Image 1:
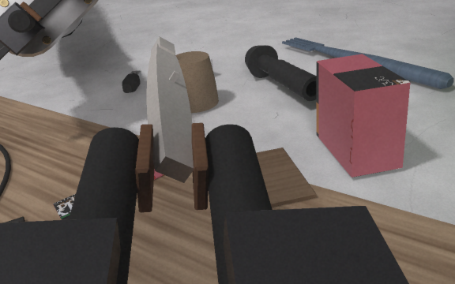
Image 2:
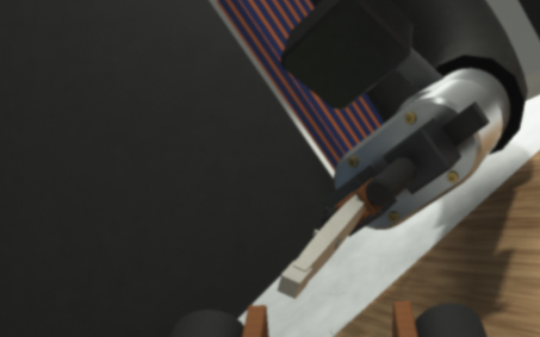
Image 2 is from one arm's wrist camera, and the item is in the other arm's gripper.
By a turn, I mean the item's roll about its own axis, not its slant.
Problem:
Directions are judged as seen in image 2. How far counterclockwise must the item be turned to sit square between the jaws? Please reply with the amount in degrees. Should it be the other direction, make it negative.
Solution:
-32
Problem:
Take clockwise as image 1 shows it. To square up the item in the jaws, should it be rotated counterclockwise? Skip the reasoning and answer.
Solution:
Yes
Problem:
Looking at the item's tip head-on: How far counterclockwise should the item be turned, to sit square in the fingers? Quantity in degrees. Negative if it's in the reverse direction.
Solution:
-32
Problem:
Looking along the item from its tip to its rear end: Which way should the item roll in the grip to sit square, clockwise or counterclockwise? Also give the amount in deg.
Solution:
Clockwise, 32 degrees
